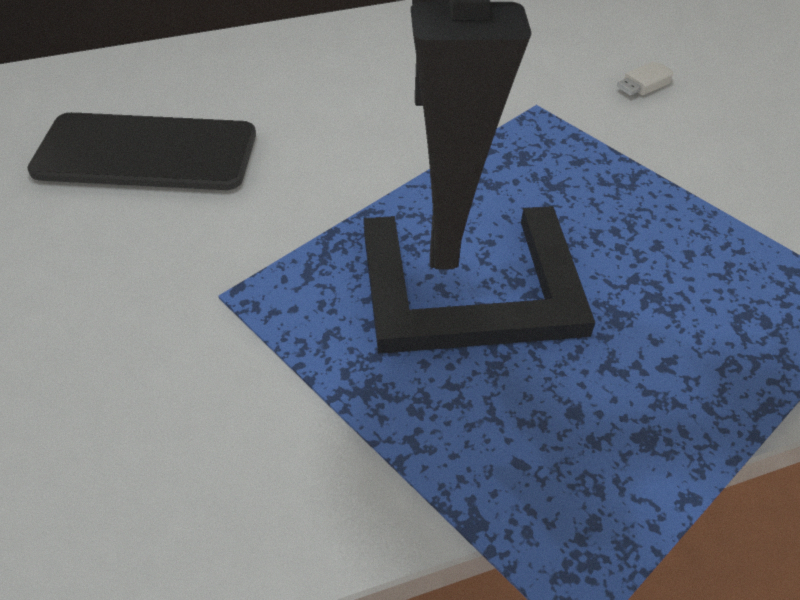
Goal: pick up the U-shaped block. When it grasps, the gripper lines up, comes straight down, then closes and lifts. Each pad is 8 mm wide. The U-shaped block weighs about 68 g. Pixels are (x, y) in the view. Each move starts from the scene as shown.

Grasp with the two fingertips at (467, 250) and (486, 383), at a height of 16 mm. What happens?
The fingers miss it, and close on air.

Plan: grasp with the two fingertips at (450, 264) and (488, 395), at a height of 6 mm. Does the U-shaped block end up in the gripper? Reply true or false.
true

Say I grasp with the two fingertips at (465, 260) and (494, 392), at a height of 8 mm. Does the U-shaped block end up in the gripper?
Yes.

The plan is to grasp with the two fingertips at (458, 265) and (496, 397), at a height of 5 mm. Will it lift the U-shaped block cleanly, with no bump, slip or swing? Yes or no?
Yes

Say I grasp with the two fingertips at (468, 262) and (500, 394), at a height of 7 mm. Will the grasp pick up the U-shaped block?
Yes.

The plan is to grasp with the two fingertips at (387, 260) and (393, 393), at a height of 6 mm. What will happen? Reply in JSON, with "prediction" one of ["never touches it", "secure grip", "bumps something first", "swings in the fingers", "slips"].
{"prediction": "bumps something first"}

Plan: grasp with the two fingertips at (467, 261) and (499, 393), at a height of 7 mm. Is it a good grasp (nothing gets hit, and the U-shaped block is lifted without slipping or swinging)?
Yes

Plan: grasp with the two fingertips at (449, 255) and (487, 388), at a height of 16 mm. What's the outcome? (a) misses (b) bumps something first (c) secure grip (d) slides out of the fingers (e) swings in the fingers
a

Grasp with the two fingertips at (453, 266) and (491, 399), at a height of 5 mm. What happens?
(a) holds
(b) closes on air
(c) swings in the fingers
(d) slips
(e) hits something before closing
a
